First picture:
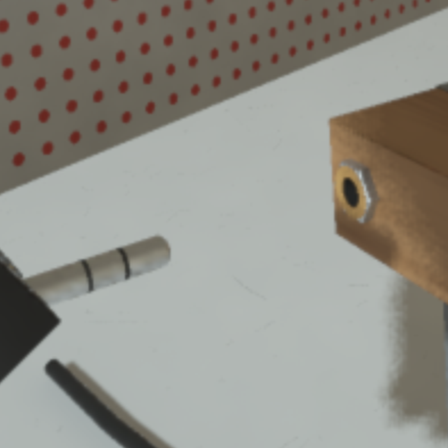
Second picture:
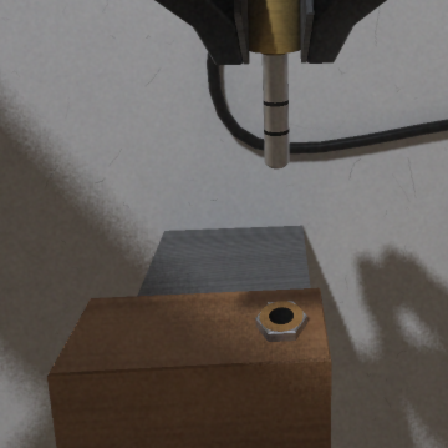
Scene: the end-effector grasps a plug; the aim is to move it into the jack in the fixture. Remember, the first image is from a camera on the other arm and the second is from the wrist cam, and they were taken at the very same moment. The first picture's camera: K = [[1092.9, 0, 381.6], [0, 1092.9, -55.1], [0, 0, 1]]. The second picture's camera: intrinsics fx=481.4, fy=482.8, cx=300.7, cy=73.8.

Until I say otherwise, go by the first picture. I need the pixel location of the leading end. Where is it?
(166, 249)
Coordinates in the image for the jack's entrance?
(350, 192)
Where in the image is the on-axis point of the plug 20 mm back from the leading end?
(69, 281)
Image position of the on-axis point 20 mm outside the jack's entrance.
(273, 218)
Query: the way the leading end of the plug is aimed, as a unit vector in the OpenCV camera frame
[0.81, -0.15, 0.57]
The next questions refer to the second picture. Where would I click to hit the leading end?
(277, 165)
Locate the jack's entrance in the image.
(281, 315)
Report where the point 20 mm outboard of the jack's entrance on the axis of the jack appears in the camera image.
(280, 250)
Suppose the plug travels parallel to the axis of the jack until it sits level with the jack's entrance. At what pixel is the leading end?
(280, 319)
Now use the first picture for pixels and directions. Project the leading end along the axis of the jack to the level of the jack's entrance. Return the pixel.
(351, 187)
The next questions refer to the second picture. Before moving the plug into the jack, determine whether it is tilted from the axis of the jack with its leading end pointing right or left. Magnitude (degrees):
0.0°
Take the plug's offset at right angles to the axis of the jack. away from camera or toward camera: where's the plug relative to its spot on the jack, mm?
toward camera, 1 mm
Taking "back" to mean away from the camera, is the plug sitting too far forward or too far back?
too far forward
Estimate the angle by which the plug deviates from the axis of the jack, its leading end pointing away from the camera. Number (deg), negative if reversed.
0.0
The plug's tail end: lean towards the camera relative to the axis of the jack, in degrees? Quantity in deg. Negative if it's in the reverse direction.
0.0
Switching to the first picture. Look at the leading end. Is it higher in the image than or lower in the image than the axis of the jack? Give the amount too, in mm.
higher, 1 mm
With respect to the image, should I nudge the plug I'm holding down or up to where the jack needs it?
down
